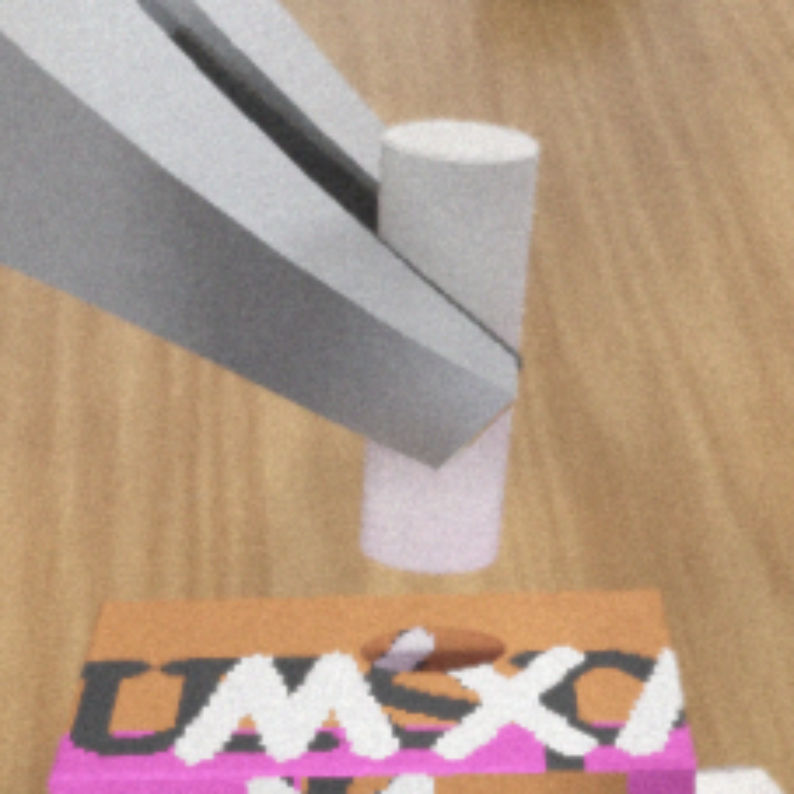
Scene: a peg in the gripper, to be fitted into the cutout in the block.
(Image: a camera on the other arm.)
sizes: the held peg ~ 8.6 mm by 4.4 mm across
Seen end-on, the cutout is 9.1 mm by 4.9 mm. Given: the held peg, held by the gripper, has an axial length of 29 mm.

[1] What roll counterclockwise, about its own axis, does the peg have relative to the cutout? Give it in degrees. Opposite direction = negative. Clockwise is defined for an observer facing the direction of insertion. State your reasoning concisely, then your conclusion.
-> Across its tip, its midline runs from (361, 546) to (495, 556)
Matched to the cutout, that would run from (361, 548) to (495, 554)
So it's rolled about 3° clockwise
Answer: -3
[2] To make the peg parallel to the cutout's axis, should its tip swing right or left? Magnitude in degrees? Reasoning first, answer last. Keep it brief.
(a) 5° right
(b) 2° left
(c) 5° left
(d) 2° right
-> Tip at (428, 551)
20 mm back along its center line: (449, 283)
If it were straight, that would be at (419, 257)
The difference has a component of 28.5 px right
At about 17.36 px/mm, that's 28.5 / 17.36 = 1.6 mm
Its tail end leans asin(1.6 / 20) = 5° that way, so its tip points left
Answer: a
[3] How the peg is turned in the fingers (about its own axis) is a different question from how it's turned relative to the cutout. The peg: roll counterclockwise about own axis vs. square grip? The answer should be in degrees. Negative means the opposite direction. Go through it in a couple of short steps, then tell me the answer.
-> Across its tip, its midline runs from (361, 546) to (495, 556)
Square in the fingers, that would run from (361, 546) to (495, 557)
So it's rolled about 0°
Answer: 0
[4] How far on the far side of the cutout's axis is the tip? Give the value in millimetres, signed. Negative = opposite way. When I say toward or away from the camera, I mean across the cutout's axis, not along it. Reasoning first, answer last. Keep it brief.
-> Tip at (428, 551), cutout at (432, 649)
Gap along the axis ≈ 4.9 mm
Pushed straight in, it lands at (430, 618)
Its miss has a component of 31.6 px farther from the camera
Scale that way ≈ 9.19 px/mm
Offset = 31.6 / 9.19 = 3.4 mm
Answer: 3.4
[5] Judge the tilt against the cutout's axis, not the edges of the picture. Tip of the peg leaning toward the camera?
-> No
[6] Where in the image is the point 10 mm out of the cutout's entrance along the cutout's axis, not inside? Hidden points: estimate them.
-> (428, 509)
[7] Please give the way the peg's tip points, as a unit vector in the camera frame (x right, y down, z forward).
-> [-0.05, 0.85, 0.53]
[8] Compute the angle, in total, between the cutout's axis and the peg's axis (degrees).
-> 10
